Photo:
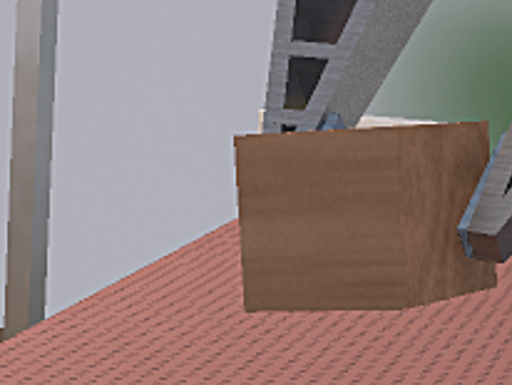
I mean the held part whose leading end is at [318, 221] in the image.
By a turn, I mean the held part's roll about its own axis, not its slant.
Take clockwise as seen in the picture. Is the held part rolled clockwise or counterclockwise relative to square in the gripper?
counterclockwise
